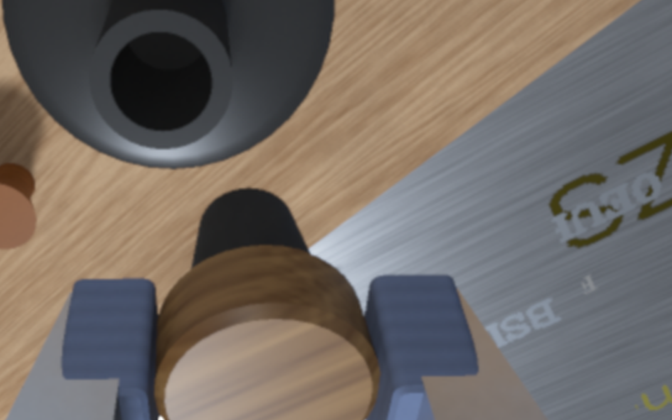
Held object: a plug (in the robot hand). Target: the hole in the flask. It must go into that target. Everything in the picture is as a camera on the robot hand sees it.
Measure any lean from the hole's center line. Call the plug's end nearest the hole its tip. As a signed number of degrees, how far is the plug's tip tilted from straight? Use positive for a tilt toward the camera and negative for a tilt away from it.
+2°
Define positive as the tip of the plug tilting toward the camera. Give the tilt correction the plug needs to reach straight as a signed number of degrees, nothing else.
-2
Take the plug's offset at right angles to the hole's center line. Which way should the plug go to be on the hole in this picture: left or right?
left
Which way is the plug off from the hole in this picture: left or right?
right
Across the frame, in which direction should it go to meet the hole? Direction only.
left
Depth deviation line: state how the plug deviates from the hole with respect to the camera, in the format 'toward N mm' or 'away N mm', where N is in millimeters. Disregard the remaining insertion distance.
away 7 mm
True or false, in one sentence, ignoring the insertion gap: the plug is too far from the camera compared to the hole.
True, it is too far from the camera.
